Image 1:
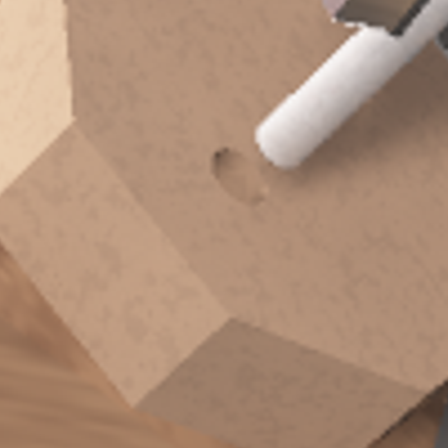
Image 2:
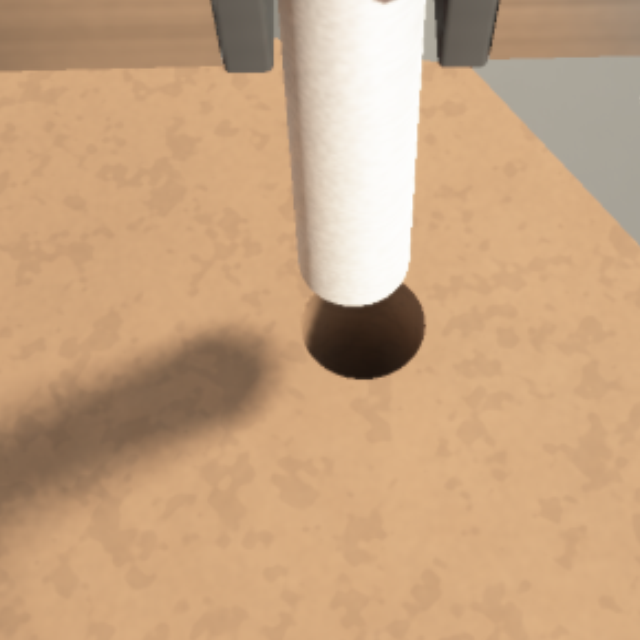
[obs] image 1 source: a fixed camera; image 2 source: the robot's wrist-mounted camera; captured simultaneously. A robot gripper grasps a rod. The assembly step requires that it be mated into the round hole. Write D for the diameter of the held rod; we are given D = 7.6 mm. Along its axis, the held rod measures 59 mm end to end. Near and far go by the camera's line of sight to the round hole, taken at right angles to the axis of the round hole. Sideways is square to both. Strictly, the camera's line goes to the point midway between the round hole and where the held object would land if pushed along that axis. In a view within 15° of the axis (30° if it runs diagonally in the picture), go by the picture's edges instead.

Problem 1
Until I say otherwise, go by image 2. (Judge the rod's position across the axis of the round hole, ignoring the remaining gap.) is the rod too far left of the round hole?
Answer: yes
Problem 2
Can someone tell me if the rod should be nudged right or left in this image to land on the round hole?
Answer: It should be nudged right.
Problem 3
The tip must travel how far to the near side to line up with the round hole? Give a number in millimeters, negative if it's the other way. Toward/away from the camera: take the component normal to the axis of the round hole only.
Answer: 0.5
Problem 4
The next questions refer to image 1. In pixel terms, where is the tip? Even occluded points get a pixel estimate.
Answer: [275, 150]
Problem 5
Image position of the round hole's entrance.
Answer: [238, 176]
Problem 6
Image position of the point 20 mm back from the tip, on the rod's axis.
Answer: [362, 66]
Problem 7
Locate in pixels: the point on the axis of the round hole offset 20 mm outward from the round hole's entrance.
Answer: [325, 94]
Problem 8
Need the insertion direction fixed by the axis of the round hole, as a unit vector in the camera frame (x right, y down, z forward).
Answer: [-0.57, 0.63, 0.52]
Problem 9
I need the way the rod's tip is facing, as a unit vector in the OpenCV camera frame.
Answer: [-0.57, 0.63, 0.52]
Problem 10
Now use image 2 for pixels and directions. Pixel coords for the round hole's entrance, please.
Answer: [362, 323]
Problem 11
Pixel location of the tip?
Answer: [353, 265]
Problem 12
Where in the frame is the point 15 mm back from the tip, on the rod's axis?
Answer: [352, 131]
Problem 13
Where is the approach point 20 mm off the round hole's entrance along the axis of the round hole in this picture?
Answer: [363, 162]
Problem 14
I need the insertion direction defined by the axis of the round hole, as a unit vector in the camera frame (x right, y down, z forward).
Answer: [0.02, 0.52, 0.85]
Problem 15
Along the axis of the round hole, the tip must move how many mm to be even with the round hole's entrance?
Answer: 7.4 mm
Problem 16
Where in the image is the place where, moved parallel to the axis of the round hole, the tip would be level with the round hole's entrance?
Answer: [354, 318]
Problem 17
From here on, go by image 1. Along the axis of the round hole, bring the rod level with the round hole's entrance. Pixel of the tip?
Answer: [243, 180]
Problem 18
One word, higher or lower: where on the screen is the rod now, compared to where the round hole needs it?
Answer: lower
